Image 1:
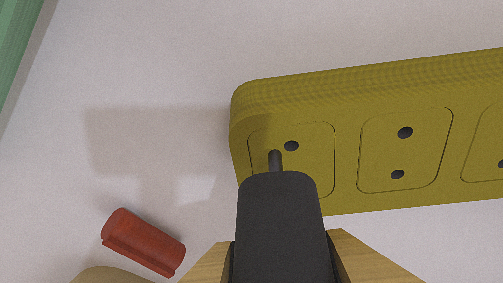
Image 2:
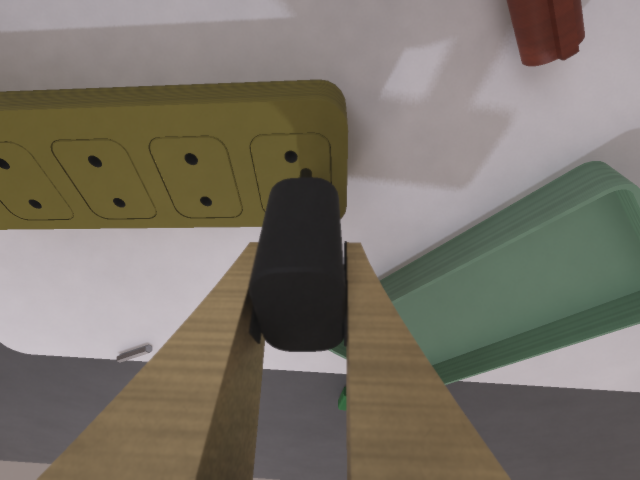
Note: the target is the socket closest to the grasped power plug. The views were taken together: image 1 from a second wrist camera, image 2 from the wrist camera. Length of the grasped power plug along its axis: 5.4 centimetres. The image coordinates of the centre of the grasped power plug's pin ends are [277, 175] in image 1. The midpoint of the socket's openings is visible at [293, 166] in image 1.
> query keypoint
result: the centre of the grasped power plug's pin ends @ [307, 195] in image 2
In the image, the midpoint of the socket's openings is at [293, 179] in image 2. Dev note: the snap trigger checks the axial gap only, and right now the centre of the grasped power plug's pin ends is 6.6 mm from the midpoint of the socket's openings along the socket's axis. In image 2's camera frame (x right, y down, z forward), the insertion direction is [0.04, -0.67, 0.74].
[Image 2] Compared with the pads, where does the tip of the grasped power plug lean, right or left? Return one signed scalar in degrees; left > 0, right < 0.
3

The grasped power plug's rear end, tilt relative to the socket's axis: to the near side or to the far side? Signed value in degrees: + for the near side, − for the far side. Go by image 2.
0

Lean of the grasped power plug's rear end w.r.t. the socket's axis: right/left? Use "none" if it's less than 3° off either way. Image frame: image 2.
none

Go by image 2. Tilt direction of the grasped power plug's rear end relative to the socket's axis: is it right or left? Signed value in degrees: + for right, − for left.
2

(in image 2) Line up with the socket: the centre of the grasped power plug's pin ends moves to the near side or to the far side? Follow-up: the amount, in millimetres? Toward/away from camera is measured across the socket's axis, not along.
near side, 1.7 mm

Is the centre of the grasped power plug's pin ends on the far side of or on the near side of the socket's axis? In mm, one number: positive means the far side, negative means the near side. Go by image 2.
1.7
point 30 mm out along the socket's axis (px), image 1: [305, 237]
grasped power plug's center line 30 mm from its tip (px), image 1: [282, 254]
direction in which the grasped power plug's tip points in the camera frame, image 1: [0.01, -0.62, 0.79]
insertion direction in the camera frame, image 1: [-0.02, -0.62, 0.79]
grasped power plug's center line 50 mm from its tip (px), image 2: [301, 305]
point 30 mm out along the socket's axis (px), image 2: [283, 229]
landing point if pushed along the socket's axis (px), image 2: [309, 185]
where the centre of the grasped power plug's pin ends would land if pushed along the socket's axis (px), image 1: [276, 162]
